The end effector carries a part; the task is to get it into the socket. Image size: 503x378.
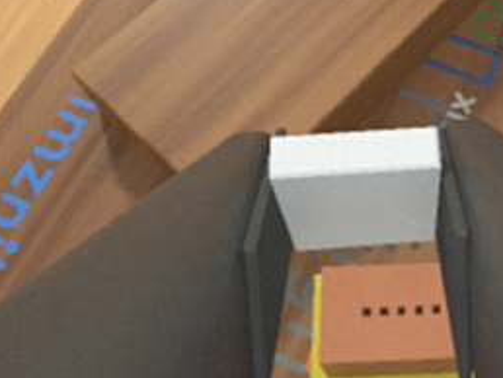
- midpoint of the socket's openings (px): (401, 310)
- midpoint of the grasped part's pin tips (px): (368, 250)
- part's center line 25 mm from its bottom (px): (356, 163)
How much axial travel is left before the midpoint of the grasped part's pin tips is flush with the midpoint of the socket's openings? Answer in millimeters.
Hard to tell from nearly end-on: about 34 to 48 mm. A look from the side would settle it.
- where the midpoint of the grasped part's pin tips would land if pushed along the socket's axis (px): (381, 321)
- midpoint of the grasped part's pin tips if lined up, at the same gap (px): (395, 236)
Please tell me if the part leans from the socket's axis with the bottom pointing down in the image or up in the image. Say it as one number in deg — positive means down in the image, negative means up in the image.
1
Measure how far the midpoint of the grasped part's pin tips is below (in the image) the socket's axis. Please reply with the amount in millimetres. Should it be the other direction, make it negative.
1.5
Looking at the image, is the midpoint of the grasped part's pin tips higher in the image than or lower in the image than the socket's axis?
lower
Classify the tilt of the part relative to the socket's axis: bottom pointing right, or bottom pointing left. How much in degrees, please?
left, 1°
